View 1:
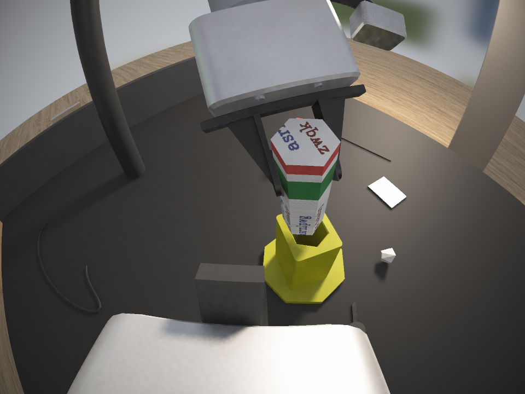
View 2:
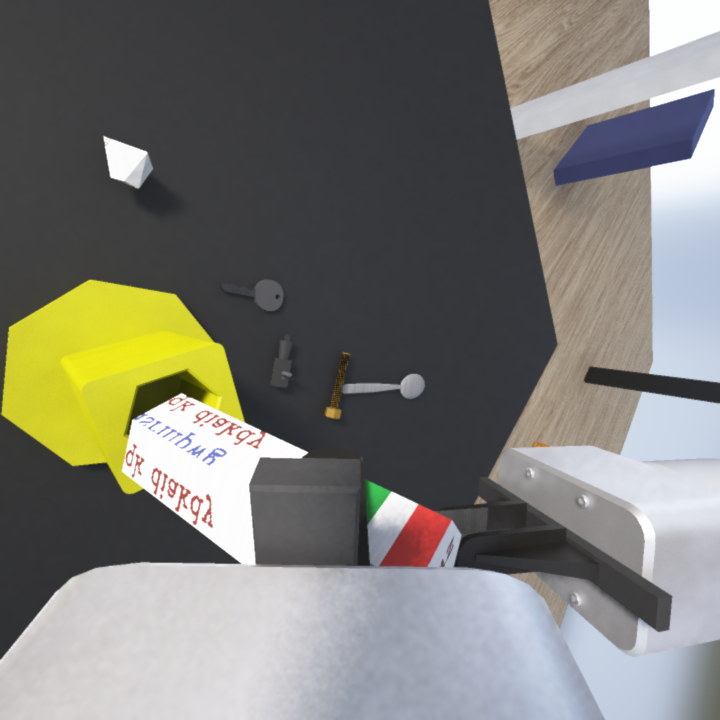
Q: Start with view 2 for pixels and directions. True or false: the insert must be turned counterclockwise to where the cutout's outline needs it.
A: False

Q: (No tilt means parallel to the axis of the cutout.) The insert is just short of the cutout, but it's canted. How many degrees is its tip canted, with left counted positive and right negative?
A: +13°

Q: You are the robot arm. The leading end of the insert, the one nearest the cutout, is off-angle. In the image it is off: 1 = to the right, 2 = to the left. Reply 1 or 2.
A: 2

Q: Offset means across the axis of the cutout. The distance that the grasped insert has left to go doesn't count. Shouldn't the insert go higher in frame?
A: Yes

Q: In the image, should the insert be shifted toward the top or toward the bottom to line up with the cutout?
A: Toward the top

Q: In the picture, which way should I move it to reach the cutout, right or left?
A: right

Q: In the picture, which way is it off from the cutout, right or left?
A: left

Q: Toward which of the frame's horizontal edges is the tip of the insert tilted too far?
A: Toward the top edge

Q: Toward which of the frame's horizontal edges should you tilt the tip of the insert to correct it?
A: Toward the bottom edge
